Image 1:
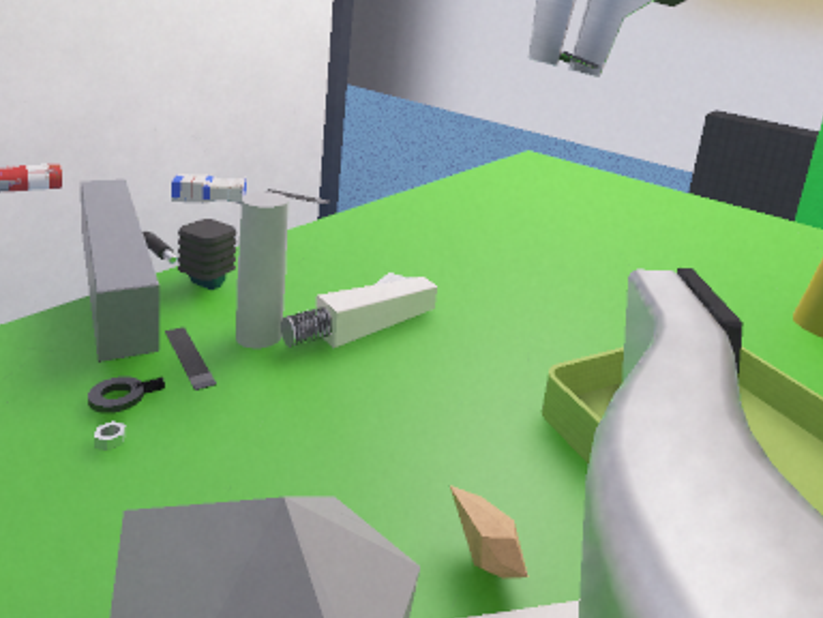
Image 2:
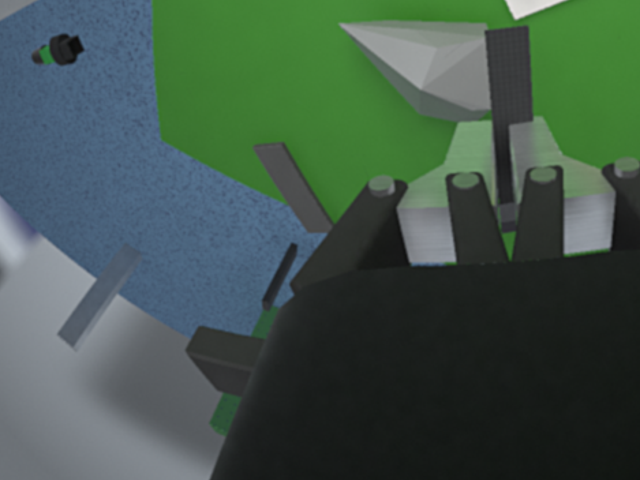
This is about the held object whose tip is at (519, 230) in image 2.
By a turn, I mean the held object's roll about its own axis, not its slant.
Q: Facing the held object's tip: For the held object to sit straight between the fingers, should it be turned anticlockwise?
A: Yes

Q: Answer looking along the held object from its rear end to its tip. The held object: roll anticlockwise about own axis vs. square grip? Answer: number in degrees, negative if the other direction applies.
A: 7.5

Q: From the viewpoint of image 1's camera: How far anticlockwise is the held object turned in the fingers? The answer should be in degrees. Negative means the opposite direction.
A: -7.5

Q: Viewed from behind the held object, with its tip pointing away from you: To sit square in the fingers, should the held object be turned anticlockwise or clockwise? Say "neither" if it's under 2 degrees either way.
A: Clockwise
